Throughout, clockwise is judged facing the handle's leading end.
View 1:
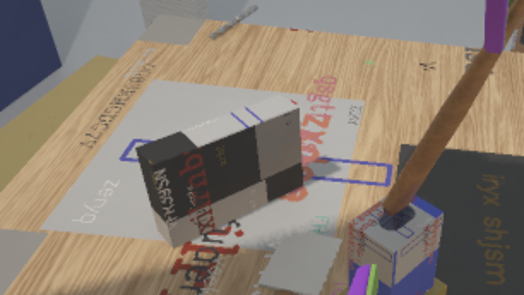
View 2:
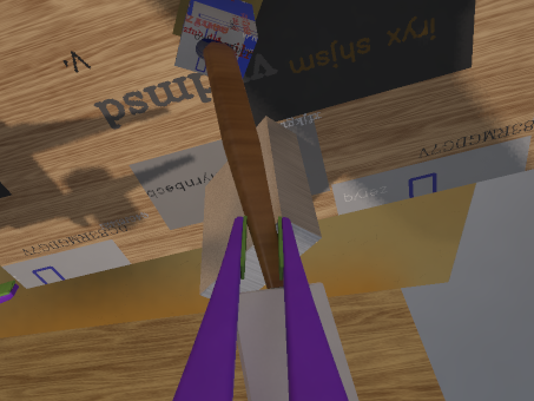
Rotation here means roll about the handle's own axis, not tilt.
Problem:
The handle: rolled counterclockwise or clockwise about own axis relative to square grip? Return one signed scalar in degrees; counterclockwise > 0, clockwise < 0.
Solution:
22
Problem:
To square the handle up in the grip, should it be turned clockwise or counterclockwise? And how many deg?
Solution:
clockwise, 22 degrees
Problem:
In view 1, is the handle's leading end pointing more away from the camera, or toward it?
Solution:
away
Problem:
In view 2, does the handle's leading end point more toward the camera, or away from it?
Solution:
away
